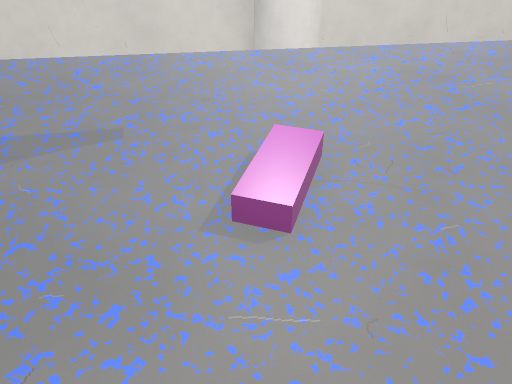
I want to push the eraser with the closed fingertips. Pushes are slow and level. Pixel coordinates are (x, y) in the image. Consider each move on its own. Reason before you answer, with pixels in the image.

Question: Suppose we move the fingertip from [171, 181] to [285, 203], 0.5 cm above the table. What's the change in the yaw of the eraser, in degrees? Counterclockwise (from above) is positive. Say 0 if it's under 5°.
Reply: Center of mass: [282, 172]
Looking along the push, its line passes 1.9 cm right of the center of mass.
Pushing on the right turns it counterclockwise.
Answer: 37

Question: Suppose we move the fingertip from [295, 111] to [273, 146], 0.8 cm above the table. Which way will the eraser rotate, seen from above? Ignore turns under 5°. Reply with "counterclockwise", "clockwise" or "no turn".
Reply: Center of mass: [282, 172]
Looking along the push, its line passes 1.0 cm right of the center of mass.
Pushing on the right turns it counterclockwise.
Answer: counterclockwise

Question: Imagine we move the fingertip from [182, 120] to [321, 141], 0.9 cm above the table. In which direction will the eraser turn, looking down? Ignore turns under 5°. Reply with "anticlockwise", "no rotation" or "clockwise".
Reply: Center of mass: [282, 172]
Looking along the push, its line passes 2.8 cm left of the center of mass.
Pushing on the left turns it clockwise.
Answer: clockwise

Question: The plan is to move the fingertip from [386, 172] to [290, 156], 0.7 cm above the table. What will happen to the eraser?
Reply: Center of mass: [282, 172]
Looking along the push, its line passes 1.4 cm right of the center of mass.
Pushing on the right turns it counterclockwise.
Answer: It slides, and turns counterclockwise by about 30° (seen from above).

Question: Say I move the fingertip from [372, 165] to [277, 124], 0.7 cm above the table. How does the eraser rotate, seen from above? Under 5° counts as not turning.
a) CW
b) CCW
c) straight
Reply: Center of mass: [282, 172]
Looking along the push, its line passes 3.2 cm right of the center of mass.
Pushing on the right turns it counterclockwise.
Answer: b
